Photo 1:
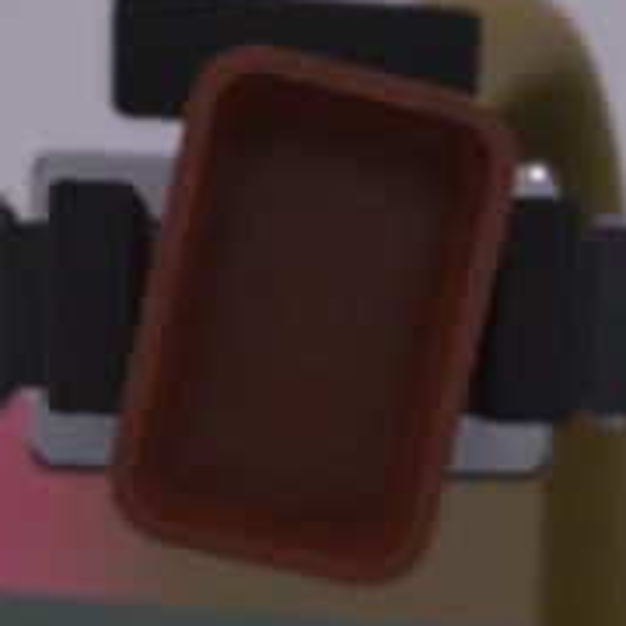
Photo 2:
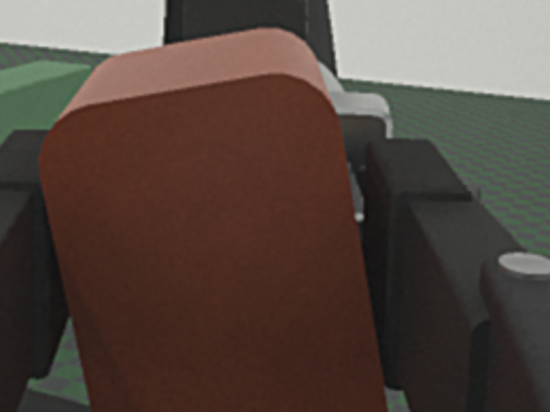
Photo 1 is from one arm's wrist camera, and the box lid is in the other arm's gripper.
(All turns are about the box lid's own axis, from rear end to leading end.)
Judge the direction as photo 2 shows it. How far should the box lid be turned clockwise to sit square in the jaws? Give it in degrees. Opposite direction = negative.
12

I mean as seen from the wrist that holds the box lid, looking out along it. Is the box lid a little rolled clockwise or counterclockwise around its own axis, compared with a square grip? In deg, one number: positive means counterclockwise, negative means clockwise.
12

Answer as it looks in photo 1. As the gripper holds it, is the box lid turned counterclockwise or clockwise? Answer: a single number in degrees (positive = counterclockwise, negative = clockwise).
-12

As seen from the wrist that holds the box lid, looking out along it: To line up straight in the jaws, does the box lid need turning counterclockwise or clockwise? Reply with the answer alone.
clockwise
